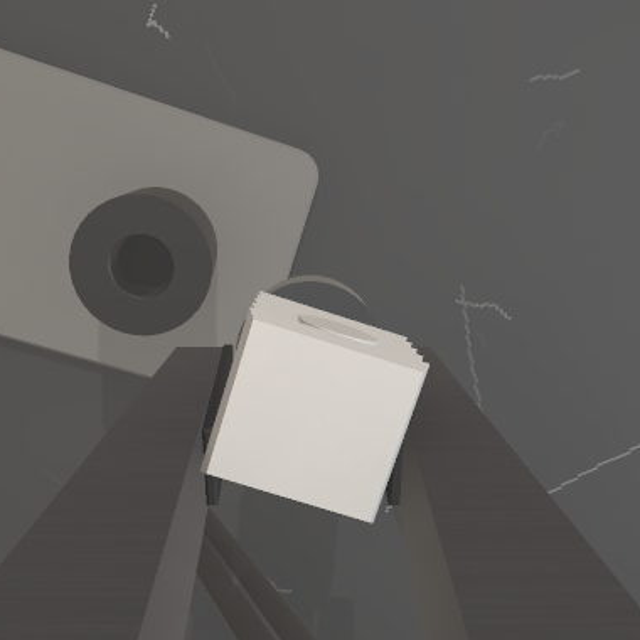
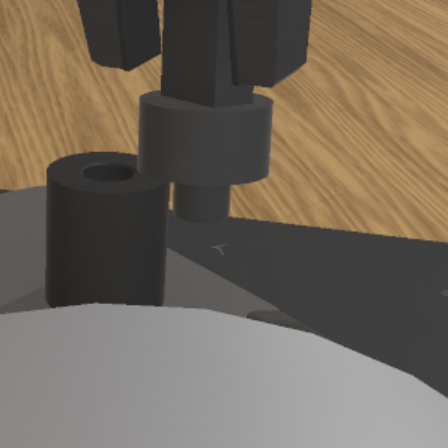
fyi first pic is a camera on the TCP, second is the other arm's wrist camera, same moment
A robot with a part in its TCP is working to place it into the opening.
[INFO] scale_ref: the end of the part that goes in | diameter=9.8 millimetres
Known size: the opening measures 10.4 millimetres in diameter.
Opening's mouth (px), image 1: (141, 266)
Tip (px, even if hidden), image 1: (309, 335)
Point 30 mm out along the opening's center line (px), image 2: (113, 19)
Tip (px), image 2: (200, 215)
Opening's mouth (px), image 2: (108, 171)
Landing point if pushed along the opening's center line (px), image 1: (308, 333)
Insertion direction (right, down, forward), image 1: [-0.07, -0.29, 0.95]

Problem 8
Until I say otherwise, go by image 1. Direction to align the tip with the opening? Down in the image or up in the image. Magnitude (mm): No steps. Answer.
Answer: Up, 12.2 mm

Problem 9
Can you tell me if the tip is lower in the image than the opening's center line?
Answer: Yes
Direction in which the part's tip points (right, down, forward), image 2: [-0.01, 0.96, 0.28]
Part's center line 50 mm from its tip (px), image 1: (312, 401)
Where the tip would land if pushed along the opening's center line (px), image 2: (200, 226)

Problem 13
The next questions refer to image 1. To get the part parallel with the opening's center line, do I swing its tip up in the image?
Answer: Yes

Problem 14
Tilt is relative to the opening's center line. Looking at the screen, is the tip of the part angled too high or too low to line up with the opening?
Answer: Too low
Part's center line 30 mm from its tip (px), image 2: (208, 41)

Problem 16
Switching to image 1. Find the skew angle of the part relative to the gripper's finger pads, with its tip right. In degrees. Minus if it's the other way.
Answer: 0

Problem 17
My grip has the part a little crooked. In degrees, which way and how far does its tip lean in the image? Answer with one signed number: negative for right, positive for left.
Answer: -4°

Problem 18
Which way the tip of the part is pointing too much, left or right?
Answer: It points too much to the right.
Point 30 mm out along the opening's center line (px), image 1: (113, 298)

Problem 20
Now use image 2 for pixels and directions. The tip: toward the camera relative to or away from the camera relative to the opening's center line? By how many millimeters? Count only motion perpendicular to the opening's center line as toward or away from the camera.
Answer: Toward, 26.1 mm

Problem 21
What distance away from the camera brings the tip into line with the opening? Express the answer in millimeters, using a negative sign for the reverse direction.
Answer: 26.1
